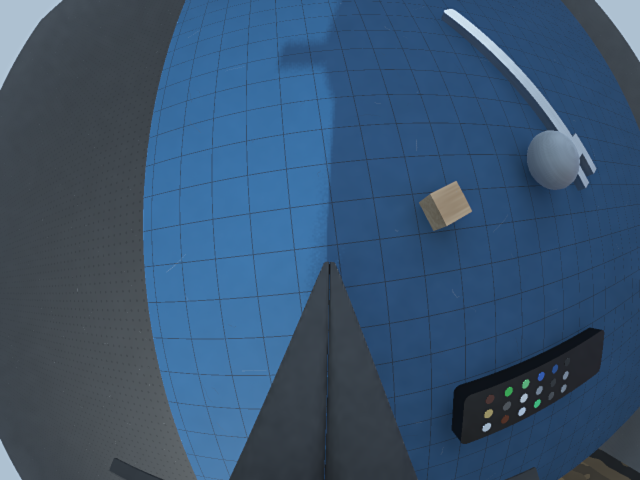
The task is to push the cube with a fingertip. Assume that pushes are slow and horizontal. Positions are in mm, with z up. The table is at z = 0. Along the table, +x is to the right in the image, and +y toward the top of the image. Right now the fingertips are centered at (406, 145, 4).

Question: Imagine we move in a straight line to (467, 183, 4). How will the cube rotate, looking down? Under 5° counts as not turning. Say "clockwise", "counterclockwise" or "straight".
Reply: clockwise

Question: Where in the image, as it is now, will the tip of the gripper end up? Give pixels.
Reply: (428, 200)

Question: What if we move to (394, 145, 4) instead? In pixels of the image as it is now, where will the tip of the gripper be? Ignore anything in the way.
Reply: (308, 266)

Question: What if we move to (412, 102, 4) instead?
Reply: (340, 338)

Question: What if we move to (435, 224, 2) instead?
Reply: (373, 140)
